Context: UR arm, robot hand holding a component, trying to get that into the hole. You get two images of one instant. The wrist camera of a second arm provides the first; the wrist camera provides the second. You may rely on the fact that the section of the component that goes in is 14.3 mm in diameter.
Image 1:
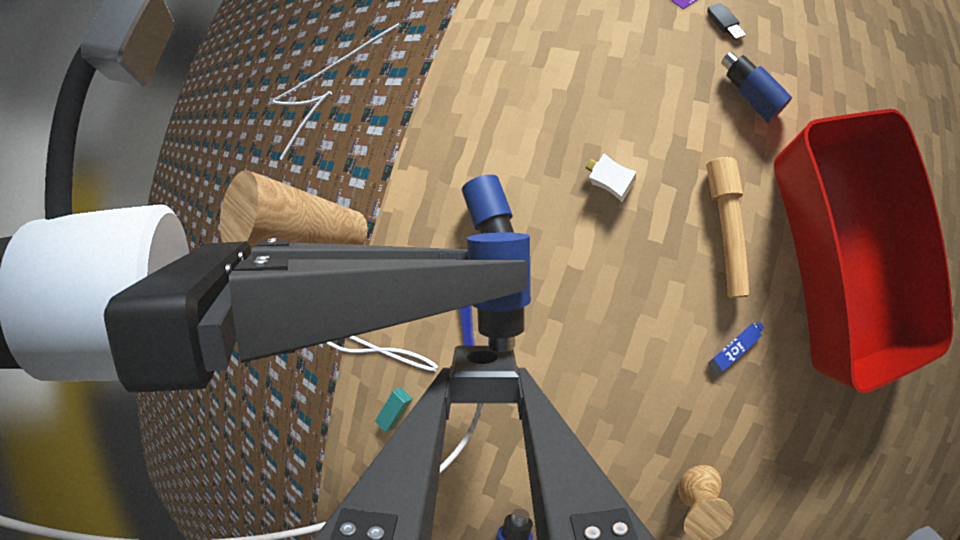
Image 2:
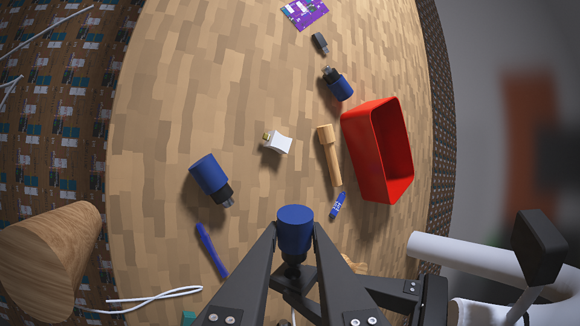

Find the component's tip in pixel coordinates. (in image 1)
x=501, y=346
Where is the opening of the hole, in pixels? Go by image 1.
x=482, y=357
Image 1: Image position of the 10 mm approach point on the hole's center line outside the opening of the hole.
x=482, y=339
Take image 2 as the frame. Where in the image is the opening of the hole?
x=292, y=273
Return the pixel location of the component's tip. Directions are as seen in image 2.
x=293, y=262
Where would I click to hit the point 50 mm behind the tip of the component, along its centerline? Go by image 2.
x=295, y=221
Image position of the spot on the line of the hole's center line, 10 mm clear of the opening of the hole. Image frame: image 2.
x=292, y=266
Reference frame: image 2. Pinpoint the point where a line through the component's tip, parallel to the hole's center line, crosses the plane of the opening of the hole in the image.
x=293, y=265
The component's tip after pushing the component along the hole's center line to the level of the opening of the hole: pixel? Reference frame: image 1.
x=501, y=353
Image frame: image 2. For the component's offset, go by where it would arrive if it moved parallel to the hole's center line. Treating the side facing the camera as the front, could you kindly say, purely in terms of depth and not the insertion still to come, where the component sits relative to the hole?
Behind it
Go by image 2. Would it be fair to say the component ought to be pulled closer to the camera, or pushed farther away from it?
pulled
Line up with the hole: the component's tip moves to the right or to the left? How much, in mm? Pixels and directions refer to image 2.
left, 1.2 mm
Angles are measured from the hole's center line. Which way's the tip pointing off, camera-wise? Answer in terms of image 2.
Away from the camera.
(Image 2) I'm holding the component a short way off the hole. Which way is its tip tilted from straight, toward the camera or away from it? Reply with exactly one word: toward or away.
away
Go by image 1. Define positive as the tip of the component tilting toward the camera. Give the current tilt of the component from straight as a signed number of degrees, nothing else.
-2
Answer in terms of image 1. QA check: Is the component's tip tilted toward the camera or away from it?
The tip is tilted 2° away from the camera.
